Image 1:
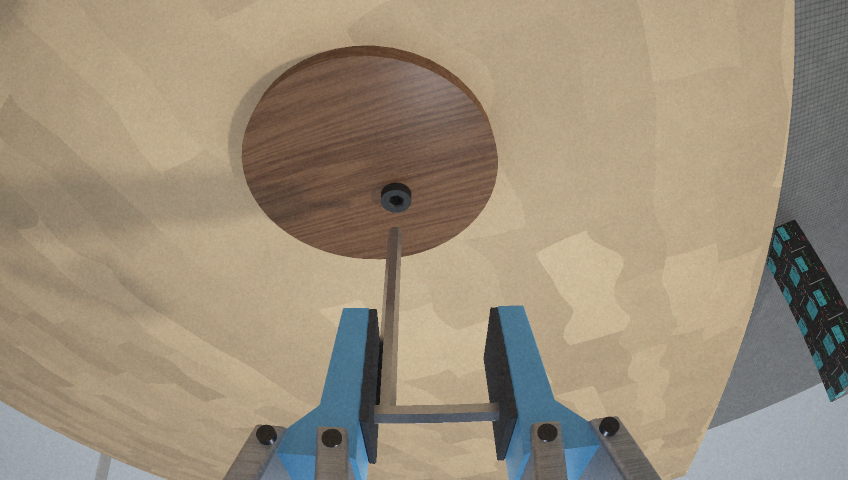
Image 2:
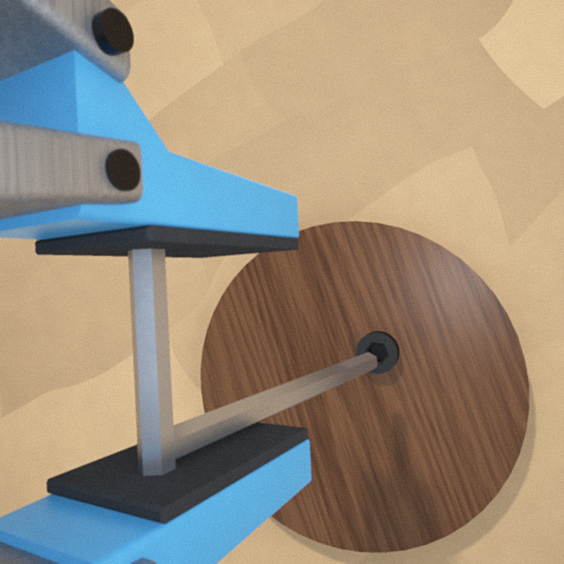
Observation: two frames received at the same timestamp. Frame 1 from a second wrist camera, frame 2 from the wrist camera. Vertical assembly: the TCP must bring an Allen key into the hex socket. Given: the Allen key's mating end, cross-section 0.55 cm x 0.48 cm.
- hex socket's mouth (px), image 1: [396, 201]
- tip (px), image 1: [395, 231]
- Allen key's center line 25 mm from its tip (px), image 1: [392, 270]
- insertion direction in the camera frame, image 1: [-0.02, -0.74, 0.67]
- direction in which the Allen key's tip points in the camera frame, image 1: [-0.02, -0.58, 0.81]
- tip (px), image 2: [369, 361]
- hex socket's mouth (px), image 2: [376, 353]
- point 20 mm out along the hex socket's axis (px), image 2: [365, 363]
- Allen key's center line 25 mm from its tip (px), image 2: [331, 377]
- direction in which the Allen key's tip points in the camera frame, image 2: [0.52, -0.02, 0.85]
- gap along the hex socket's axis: 17 mm
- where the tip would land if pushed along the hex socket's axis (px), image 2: [378, 353]
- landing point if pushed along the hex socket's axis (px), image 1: [396, 202]

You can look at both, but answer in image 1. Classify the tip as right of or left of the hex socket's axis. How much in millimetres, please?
0 mm

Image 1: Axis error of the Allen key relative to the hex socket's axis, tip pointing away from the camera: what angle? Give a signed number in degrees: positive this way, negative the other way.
12

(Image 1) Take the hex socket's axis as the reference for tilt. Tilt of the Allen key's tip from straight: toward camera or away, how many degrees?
Away, 12°

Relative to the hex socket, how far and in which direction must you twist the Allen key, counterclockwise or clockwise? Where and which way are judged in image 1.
Twist it 17° counterclockwise.

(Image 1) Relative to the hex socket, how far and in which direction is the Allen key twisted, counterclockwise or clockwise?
It's twisted 17° clockwise.

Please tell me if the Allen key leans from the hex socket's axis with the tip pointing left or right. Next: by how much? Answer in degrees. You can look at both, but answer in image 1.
right, 1°

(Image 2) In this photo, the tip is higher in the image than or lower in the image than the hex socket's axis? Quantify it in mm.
0 mm

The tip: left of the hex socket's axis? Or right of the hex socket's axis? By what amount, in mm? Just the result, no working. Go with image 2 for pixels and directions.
right, 1 mm
